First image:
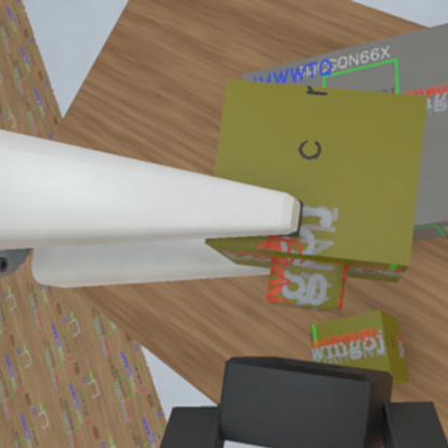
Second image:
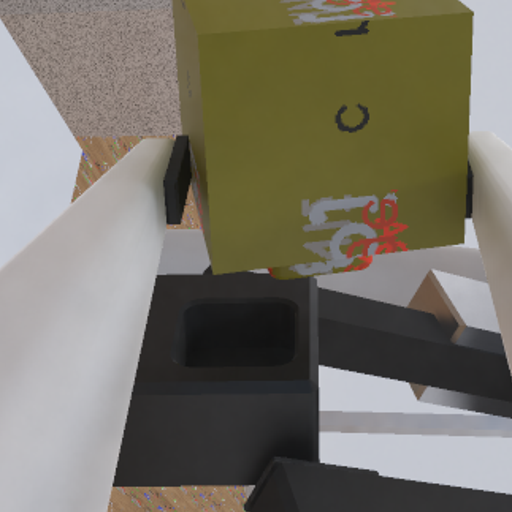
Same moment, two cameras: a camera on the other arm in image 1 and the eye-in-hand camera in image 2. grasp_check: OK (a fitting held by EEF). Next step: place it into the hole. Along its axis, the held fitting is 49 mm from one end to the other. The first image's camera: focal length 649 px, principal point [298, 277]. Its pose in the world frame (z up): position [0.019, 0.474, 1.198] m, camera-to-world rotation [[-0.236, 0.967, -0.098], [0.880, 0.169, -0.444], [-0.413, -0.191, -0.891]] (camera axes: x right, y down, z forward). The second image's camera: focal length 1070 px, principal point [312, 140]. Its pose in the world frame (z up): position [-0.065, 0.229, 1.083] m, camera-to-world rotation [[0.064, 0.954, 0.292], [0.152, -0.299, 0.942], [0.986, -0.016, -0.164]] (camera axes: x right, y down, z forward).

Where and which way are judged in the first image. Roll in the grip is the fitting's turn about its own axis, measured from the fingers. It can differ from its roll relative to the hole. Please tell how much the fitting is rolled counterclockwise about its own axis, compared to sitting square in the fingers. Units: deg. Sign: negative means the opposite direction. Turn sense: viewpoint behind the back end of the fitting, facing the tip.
11.8
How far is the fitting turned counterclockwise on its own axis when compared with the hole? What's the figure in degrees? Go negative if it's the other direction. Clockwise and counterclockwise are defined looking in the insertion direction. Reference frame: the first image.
11.8
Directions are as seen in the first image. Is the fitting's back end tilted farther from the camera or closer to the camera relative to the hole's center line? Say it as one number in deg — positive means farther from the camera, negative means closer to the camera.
0.5
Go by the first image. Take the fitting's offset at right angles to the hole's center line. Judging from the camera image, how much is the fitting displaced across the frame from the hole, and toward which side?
0.7 mm toward the left
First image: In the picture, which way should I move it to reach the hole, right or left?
right
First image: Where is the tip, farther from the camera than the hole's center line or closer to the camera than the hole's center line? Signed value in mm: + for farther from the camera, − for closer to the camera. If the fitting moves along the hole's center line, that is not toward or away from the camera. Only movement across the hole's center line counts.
-14.3
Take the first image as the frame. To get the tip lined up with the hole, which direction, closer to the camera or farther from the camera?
Farther
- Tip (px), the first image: [306, 307]
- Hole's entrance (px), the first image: [302, 363]
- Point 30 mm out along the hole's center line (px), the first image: [315, 254]
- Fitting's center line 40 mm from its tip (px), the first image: [324, 152]
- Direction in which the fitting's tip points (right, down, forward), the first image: [-0.12, 0.99, -0.09]
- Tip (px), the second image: [312, 250]
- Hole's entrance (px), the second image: [236, 330]
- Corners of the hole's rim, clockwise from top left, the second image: [184, 300], [295, 299], [294, 363], [172, 365]
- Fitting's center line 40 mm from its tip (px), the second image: [307, 37]
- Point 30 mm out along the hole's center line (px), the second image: [229, 181]
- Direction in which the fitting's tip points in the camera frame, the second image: [0.02, 0.92, 0.39]
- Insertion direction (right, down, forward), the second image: [0.01, 0.92, 0.39]
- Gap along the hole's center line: 14.6 mm
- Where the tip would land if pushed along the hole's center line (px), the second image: [313, 319]
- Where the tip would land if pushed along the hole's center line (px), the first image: [299, 366]
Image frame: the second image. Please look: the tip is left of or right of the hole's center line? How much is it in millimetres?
Right, 14.1 mm
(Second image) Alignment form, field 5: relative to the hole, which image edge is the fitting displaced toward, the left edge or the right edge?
Right edge
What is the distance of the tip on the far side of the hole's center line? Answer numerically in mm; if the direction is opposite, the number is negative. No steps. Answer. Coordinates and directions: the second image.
2.6
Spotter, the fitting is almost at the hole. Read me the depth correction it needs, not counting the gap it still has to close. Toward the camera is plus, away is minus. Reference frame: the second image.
+2.6 mm
